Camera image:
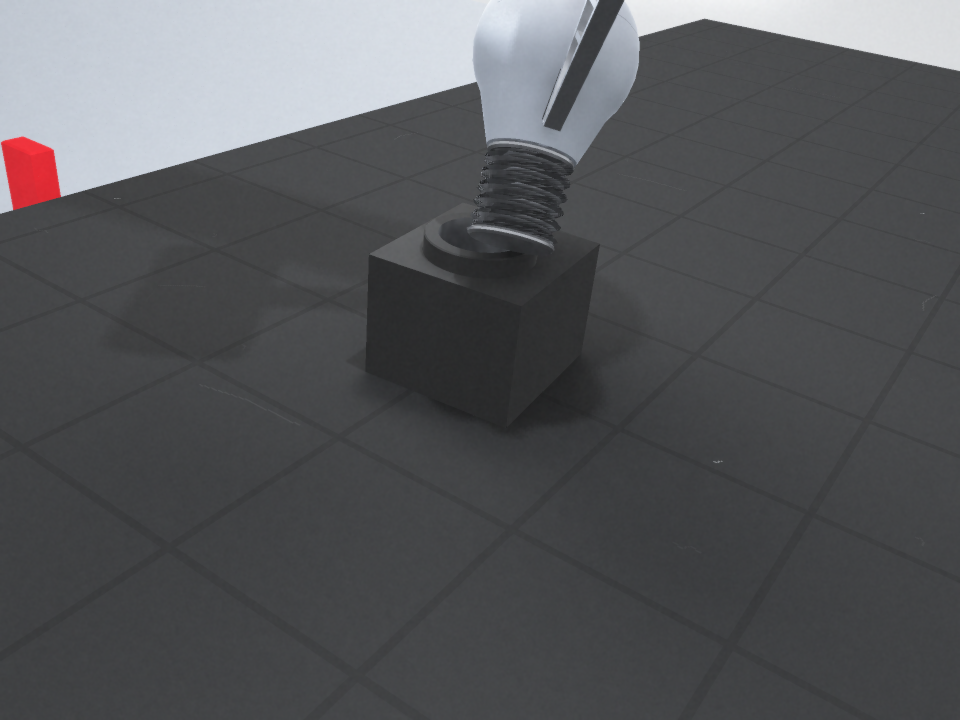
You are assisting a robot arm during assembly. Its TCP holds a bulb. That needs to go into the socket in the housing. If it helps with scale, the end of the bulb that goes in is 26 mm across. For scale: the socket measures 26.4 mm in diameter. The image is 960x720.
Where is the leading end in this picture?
[509, 243]
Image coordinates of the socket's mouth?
[481, 234]
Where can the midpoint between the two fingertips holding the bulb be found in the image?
[542, 92]
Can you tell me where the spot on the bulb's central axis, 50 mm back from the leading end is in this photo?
[551, 72]
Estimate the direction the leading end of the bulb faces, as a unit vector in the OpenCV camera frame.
[-0.23, 0.97, -0.03]
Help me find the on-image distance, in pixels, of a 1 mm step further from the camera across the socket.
1.3
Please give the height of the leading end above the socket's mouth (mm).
6.7 mm
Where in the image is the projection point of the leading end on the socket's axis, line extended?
[483, 213]
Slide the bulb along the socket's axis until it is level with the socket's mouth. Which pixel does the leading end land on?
[507, 265]
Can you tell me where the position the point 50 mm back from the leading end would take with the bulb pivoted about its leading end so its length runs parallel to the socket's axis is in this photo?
[531, 62]
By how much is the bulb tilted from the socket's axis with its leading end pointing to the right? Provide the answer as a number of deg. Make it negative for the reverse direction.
-7
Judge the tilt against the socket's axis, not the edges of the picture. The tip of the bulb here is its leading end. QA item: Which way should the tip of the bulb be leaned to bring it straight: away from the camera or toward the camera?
The tip should be leaned 33° away from the camera.
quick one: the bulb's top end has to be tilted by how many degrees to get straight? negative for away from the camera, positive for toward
+33°
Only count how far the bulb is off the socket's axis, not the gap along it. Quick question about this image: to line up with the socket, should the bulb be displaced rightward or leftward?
It should be displaced leftward.
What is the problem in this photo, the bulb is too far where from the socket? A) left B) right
B
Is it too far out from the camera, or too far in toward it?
Too far in toward the camera, 20.2 mm.
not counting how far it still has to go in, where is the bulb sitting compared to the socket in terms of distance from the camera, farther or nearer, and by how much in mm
nearer, 20.2 mm
